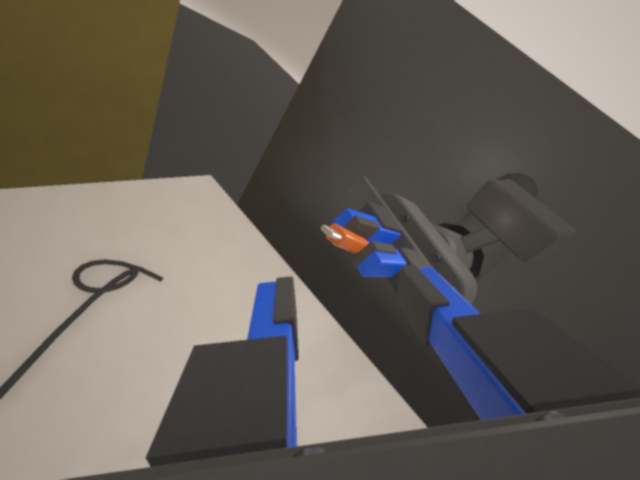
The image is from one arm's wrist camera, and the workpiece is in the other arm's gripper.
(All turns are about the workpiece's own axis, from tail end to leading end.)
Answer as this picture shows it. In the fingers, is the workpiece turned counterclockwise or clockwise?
counterclockwise
